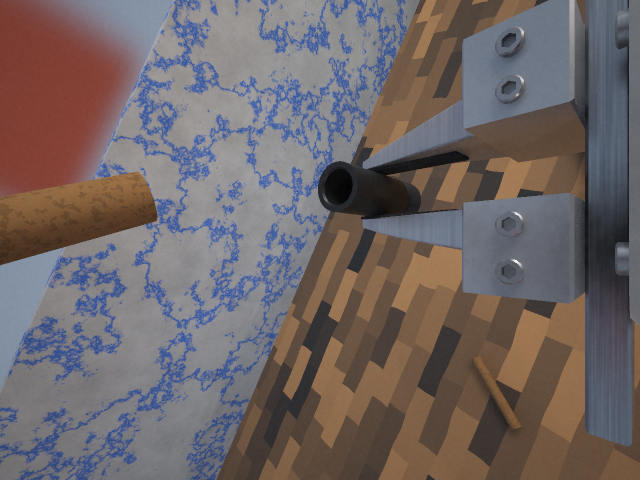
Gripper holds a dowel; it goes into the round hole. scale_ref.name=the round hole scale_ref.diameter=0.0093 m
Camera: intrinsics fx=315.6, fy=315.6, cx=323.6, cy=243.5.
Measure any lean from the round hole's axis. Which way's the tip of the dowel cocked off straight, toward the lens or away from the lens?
Toward
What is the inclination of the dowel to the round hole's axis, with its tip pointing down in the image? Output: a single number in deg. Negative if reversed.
-21
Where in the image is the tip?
(146, 197)
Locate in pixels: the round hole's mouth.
(336, 186)
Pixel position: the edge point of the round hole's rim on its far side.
(323, 185)
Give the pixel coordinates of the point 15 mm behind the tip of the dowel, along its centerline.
(18, 226)
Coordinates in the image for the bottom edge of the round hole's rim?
(333, 204)
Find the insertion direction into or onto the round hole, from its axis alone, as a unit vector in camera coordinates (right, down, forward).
[0.65, 0.00, 0.76]
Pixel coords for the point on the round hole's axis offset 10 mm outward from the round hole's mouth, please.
(310, 180)
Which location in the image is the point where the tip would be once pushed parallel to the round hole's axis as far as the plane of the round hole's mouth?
(332, 216)
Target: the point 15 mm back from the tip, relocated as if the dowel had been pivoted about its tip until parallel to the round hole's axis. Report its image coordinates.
(8, 182)
